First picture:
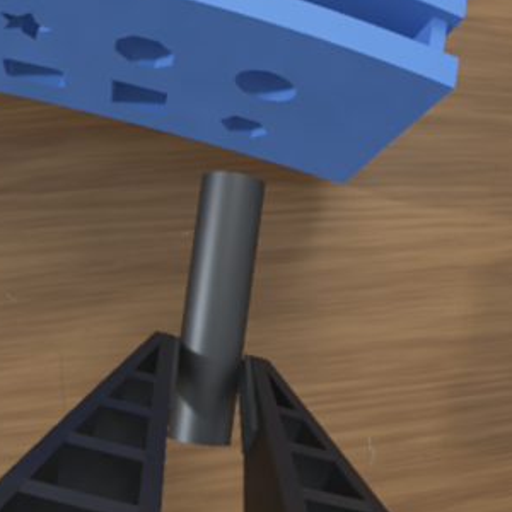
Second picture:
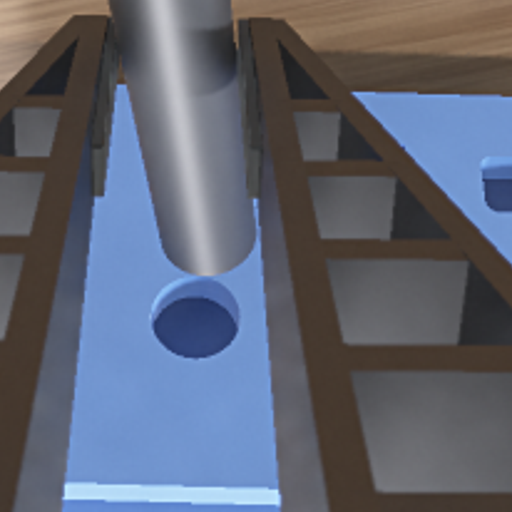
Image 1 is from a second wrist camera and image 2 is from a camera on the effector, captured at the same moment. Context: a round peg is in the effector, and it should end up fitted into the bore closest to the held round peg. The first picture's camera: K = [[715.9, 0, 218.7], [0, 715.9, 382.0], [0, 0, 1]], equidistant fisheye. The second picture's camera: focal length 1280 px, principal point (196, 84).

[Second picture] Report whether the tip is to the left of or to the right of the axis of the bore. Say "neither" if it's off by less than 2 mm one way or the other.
neither

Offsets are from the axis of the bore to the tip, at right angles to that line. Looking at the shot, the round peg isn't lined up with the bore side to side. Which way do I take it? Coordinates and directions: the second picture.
Left

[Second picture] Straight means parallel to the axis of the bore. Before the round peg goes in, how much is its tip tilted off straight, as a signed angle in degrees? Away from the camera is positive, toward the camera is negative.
-5°

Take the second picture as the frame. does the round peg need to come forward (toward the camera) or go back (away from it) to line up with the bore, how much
forward, 1.6 mm

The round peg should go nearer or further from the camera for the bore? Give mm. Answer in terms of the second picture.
Nearer, 1.6 mm.

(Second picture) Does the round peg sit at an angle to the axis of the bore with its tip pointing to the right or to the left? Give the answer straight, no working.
Right

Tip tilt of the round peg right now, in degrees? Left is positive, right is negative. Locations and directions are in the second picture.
-7°
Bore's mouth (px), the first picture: (265, 86)
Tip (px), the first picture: (233, 180)
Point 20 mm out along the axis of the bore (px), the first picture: (243, 171)
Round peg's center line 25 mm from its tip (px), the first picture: (217, 301)
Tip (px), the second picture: (208, 234)
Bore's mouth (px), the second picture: (195, 316)
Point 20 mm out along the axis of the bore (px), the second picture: (198, 251)
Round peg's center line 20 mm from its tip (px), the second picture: (193, 142)
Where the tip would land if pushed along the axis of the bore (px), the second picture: (204, 306)
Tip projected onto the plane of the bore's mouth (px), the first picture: (257, 87)

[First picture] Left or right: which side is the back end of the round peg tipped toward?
Right

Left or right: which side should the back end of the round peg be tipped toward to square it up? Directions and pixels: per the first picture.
Left

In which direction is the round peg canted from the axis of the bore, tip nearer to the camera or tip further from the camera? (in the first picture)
Nearer
